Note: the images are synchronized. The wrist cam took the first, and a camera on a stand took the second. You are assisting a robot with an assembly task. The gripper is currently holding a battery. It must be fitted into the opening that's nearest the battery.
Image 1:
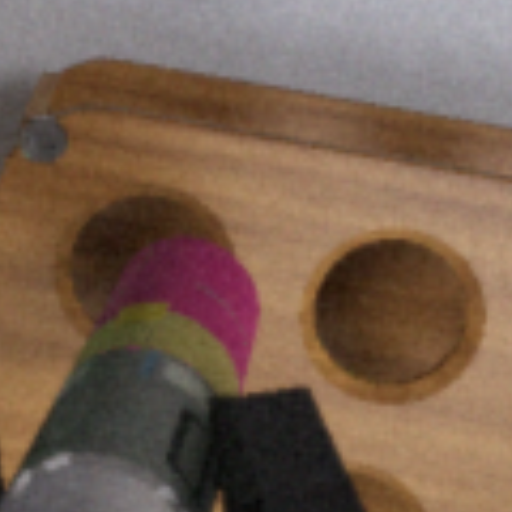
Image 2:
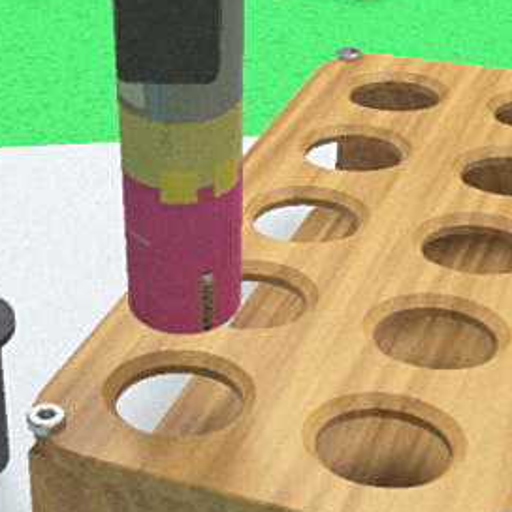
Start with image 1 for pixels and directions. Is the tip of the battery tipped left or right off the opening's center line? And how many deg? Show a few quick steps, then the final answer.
Tip at (187, 305)
50 mm back along its center line: (121, 477)
If it were straight, that would be at (198, 473)
The difference has a component of 77.0 px left
At about 10.58 px/mm, that's 77.0 / 10.58 = 7.3 mm
Its back end leans asin(7.3 / 50) = 8° that way, so its tip points right
Answer: 8 deg right
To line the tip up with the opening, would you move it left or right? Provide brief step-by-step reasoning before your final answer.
Tip at (187, 305), opening at (145, 273)
Gap along the axis ≈ 14.2 mm
Pushed straight in, it lands at (185, 272)
Its miss has a component of 40.1 px right
Scale that way ≈ 7.38 px/mm
Offset = 40.1 / 7.38 = 5.4 mm
Answer: Left
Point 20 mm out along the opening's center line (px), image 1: (144, 321)
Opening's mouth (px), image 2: (179, 390)
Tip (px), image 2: (184, 300)
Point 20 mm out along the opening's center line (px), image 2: (178, 285)
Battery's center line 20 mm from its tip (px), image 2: (182, 199)
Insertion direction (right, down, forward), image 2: [0.05, 0.85, 0.52]
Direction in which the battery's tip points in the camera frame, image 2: [0.07, 0.77, 0.63]
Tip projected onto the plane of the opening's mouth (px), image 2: (184, 372)
